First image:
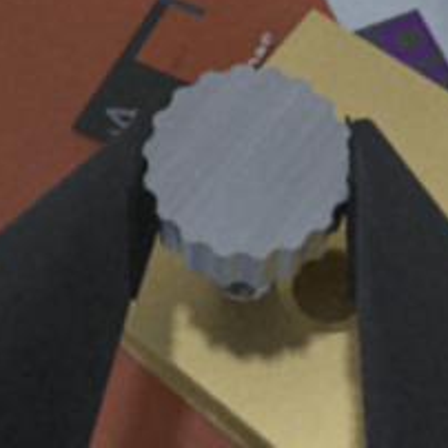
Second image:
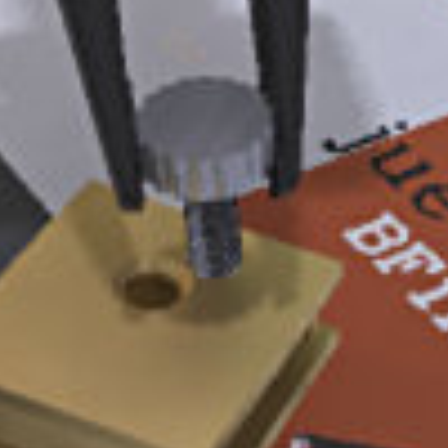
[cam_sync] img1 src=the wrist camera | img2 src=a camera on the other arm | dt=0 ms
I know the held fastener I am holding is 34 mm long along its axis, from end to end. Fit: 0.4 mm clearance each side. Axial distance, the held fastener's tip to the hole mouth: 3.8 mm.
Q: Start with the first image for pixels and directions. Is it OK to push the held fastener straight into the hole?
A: Not yet. Swing the held fastener's top 4 degrees to the left, pivoting on its leading end. Shift the held fastener 12 mm to the right and 1 mm nearer to the camera. Then guide it straight in.
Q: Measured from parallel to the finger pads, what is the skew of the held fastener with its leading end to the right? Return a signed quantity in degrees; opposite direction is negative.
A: -4
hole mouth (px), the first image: (329, 279)
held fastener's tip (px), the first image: (244, 266)
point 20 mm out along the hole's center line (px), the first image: (331, 224)
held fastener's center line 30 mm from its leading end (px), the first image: (248, 169)
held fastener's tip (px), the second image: (216, 262)
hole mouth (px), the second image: (152, 283)
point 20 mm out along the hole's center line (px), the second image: (149, 198)
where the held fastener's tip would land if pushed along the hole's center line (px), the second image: (216, 278)
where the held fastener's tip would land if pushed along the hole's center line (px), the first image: (245, 275)
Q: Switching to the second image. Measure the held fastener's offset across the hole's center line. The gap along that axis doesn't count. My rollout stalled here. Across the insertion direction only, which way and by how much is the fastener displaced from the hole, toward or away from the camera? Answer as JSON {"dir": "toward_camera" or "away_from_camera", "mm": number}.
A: {"dir": "away_from_camera", "mm": 1}
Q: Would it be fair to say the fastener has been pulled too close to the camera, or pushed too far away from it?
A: pushed
